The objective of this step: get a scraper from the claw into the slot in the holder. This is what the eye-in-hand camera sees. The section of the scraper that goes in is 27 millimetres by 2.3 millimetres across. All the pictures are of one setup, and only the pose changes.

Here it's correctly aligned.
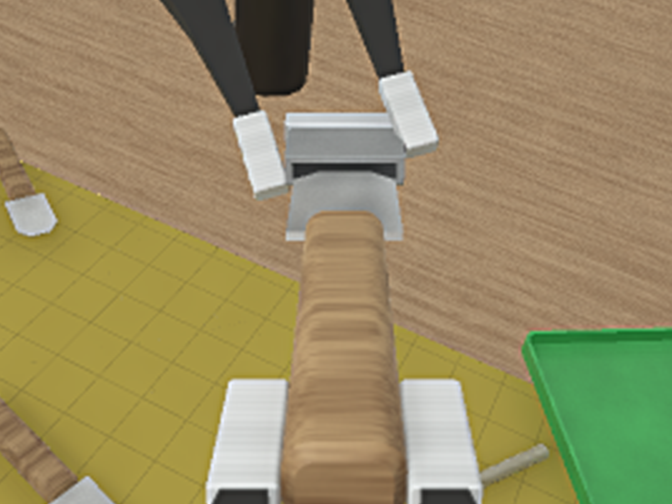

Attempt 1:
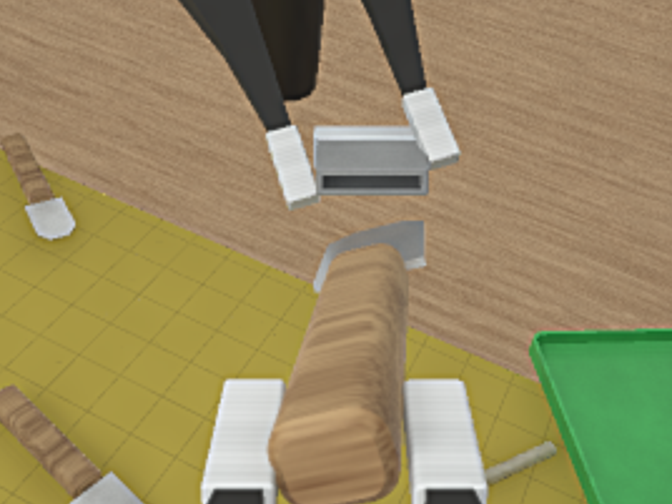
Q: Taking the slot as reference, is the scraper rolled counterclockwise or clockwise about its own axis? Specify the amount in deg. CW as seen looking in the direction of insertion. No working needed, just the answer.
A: Counterclockwise, 17 degrees
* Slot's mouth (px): (372, 182)

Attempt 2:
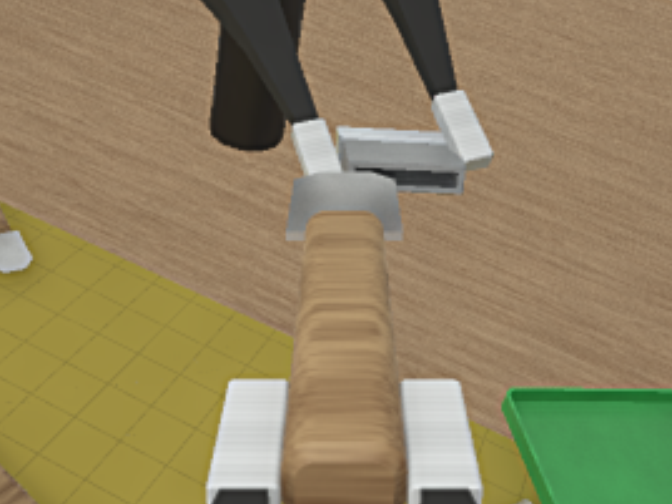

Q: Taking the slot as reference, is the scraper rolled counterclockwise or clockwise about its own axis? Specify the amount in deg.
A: Counterclockwise, 4 degrees
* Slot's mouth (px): (406, 177)

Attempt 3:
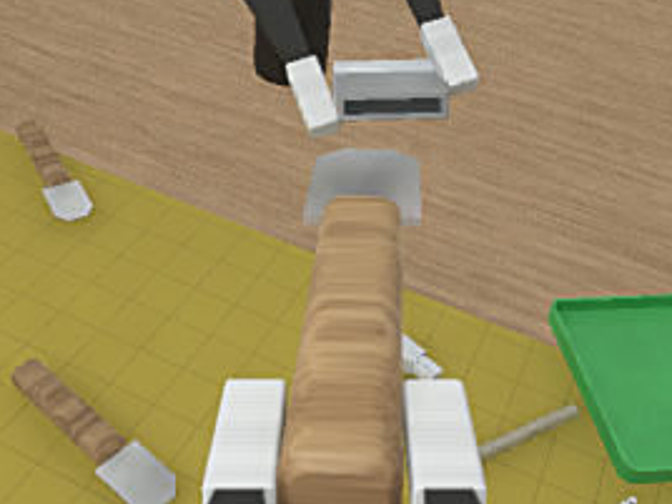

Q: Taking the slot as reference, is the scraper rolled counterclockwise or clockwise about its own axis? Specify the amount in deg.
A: Clockwise, 2 degrees
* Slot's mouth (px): (393, 106)

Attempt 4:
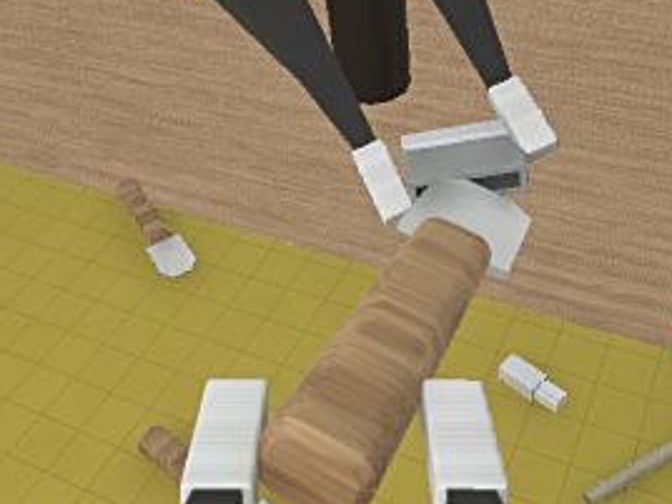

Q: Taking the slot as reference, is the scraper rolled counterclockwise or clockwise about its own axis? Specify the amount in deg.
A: Clockwise, 30 degrees
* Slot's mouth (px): (468, 186)
